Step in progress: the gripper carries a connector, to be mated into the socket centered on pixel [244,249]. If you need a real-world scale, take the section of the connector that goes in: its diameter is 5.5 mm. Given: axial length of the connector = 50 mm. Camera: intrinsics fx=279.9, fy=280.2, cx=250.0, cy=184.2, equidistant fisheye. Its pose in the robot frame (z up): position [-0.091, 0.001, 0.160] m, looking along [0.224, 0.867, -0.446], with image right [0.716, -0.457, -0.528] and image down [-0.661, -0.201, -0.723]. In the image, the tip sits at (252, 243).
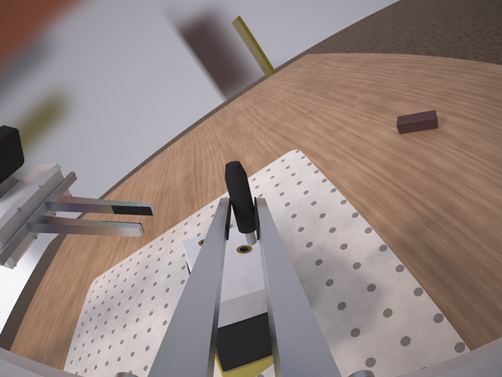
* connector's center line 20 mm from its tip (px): (245, 214)
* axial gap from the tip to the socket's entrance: 8 mm
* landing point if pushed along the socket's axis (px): (253, 255)

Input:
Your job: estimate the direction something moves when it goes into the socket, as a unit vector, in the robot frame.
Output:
[-0.49, 0.06, -0.87]

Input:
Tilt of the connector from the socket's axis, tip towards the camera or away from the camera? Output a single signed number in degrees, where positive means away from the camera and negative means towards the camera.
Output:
4

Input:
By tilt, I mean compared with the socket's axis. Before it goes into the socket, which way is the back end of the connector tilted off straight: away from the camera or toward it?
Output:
The back end is tilted 4° toward the camera.

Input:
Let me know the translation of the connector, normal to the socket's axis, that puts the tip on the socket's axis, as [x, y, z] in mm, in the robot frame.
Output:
[-1.1, 9.1, 1.2]

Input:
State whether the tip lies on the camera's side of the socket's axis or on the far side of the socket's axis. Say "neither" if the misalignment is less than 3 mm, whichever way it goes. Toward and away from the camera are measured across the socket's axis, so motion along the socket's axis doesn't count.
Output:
camera's side

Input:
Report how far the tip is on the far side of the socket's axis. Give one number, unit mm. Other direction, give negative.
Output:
-8

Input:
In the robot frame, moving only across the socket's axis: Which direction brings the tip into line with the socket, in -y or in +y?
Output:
+y
